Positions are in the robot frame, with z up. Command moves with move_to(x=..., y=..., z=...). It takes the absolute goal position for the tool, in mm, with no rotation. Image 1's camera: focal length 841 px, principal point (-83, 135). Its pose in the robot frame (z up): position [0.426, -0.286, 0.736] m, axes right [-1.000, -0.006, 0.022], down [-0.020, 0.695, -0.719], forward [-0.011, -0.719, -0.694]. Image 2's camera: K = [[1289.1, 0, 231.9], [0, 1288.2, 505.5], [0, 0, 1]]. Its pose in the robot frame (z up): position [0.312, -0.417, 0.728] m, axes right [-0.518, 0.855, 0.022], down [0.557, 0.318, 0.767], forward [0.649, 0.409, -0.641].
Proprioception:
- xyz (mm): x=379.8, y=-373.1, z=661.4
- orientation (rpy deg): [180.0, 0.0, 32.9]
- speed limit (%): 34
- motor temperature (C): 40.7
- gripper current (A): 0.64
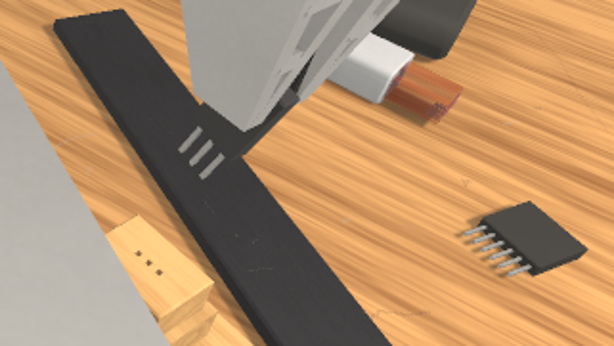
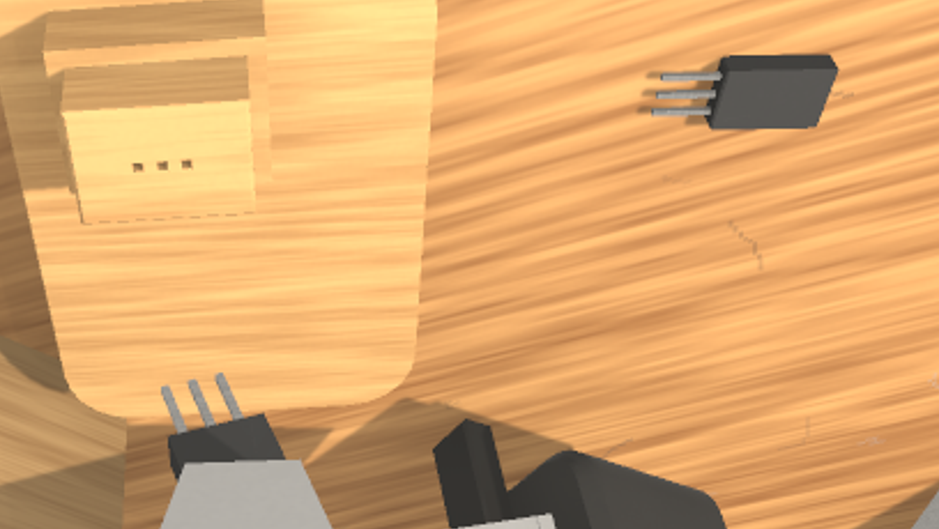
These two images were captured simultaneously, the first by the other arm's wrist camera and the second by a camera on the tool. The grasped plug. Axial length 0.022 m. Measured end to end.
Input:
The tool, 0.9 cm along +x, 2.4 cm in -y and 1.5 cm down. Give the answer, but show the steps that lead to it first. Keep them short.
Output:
Now at x=379.8, y=-373.1, z=661.4
Move by x=9.0, y=-24.0, z=-15.0
x: 379.8 + 9.0 = 388.8
y: -373.1 - 24.0 = -397.1
z: 661.4 - 15.0 = 646.4
Final answer: move_to(x=388.8, y=-397.1, z=646.4)
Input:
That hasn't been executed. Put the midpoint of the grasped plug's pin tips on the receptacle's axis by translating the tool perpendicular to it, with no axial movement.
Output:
move_to(x=379.4, y=-376.9, z=661.4)
